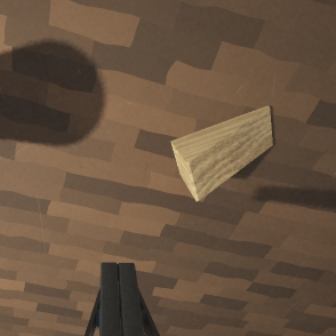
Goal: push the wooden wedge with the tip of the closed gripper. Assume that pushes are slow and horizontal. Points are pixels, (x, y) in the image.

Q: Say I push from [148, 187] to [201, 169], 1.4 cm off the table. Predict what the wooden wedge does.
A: It slides, and turns counterclockwise by about 25° (seen from above).
